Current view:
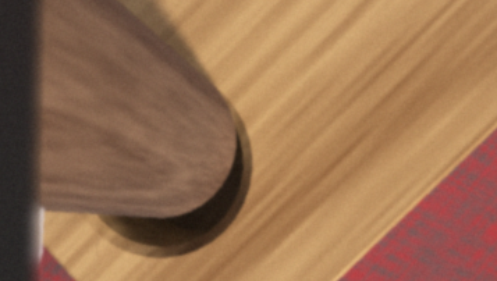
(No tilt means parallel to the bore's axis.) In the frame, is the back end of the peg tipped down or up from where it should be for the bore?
up

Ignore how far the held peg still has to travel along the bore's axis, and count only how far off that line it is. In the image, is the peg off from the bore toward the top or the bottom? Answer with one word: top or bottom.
top

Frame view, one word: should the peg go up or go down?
down

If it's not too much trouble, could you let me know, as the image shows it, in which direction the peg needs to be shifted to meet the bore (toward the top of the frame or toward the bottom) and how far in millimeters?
Toward the bottom of the frame, 3 mm

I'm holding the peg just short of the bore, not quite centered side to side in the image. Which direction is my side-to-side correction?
Leftward.

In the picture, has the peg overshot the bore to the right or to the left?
It has overshot to the right.

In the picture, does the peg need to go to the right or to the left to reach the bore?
It needs to go to the left.
